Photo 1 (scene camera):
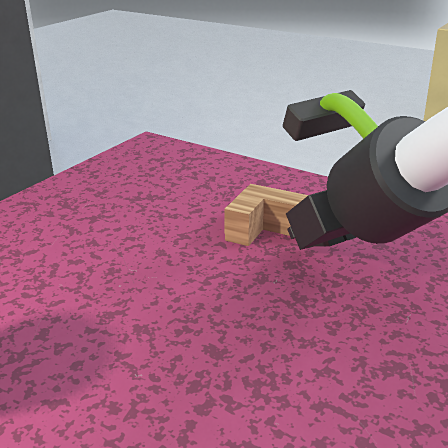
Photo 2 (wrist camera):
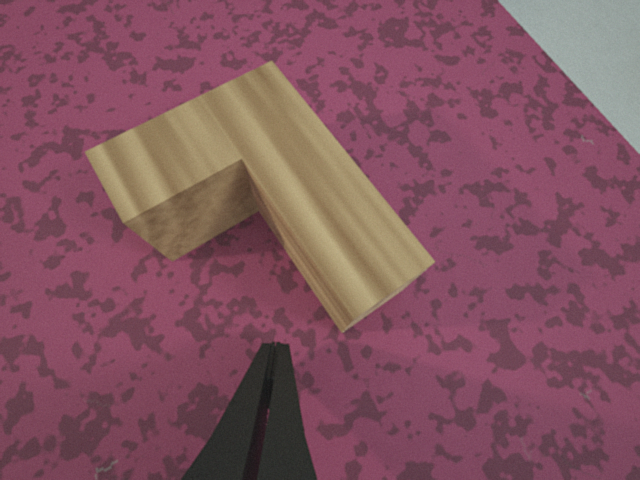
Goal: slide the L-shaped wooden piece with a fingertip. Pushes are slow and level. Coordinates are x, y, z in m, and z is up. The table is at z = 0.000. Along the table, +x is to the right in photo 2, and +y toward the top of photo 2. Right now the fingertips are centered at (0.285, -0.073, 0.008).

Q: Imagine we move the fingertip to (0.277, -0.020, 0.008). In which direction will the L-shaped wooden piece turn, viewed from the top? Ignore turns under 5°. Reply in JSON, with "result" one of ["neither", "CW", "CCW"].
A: {"result": "neither"}
